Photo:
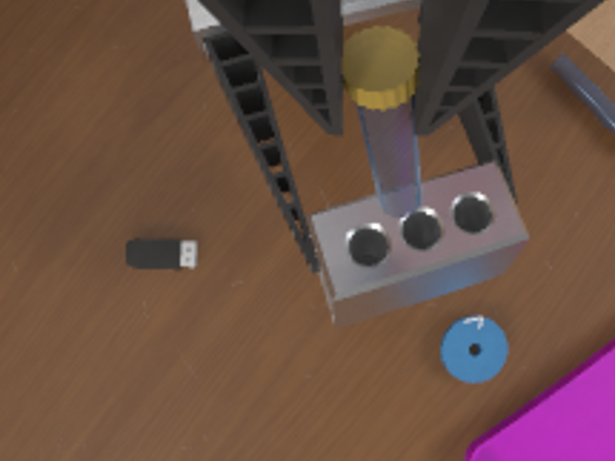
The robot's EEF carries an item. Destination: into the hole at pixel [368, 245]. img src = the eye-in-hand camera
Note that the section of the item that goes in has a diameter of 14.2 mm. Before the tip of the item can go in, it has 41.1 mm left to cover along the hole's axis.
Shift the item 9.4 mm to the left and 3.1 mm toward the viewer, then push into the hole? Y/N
No. Swing the item's back end 6.9° to the right, pivoting on its tip. Then make that move, and push it straight in.
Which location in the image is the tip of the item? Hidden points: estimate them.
(400, 198)
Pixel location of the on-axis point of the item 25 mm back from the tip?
(395, 165)
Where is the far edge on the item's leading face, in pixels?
(402, 180)
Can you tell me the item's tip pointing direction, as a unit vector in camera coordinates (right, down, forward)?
[0.10, 0.39, 0.91]
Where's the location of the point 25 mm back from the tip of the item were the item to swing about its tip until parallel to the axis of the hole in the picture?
(405, 164)
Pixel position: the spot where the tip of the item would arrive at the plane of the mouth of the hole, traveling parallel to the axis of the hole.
(393, 240)
